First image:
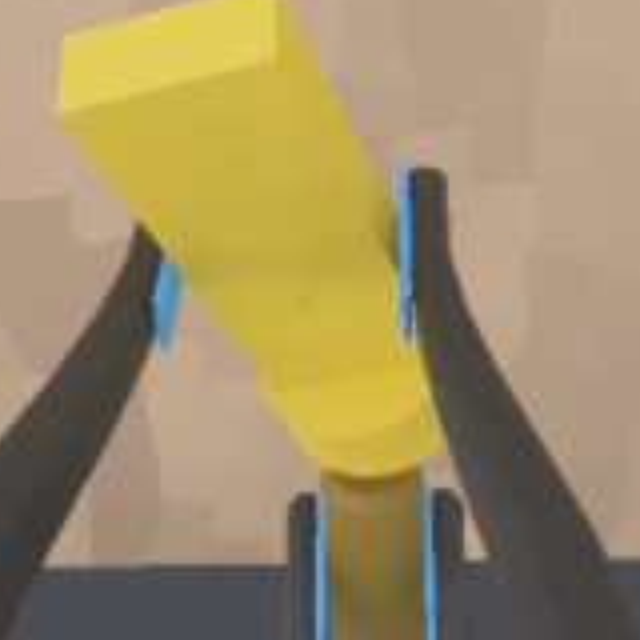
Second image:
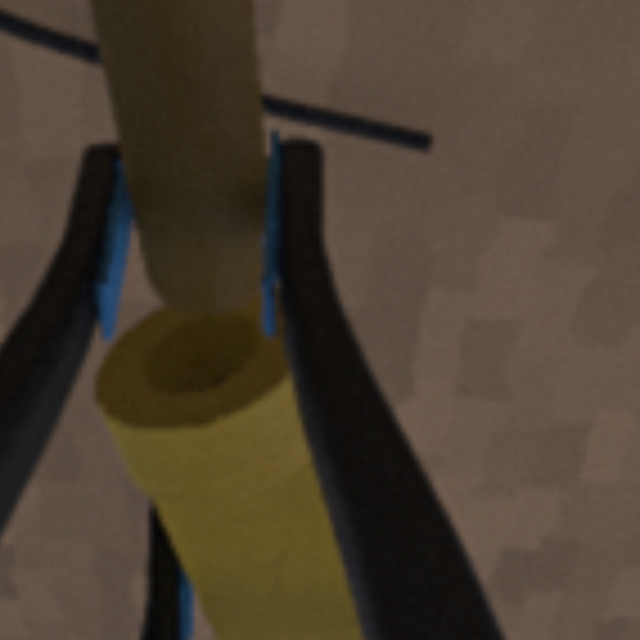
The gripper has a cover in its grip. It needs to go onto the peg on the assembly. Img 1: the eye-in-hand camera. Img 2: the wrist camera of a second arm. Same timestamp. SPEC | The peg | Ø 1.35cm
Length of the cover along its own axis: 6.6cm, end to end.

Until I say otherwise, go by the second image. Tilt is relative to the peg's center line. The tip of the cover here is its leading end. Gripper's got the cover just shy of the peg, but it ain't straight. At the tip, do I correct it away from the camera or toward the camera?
Toward
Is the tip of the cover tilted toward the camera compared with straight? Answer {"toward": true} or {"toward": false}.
{"toward": false}
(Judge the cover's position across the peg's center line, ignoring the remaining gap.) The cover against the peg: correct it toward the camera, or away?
away
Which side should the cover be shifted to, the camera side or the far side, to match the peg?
The far side, 1.1 mm.
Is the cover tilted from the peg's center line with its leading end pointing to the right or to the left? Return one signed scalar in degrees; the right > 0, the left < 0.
-11
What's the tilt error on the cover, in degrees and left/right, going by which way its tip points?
11° left
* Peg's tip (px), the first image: (371,469)
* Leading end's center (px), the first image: (383,381)
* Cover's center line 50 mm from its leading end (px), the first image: (233,150)
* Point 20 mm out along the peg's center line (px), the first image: (364,344)
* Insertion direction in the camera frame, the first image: [0.03, 0.86, 0.51]
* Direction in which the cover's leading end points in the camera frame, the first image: [0.28, 0.55, 0.79]
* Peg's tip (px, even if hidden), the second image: (211,267)
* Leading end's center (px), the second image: (201,352)
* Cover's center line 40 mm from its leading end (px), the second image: (306,605)
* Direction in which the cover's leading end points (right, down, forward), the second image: [-0.28, -0.83, -0.49]
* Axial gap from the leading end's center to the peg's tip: 15.4 mm
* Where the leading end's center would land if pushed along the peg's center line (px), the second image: (189,280)
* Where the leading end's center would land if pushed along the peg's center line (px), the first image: (387,477)
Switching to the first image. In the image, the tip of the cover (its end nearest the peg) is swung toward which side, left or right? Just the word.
right
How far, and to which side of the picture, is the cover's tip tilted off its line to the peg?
16° to the right
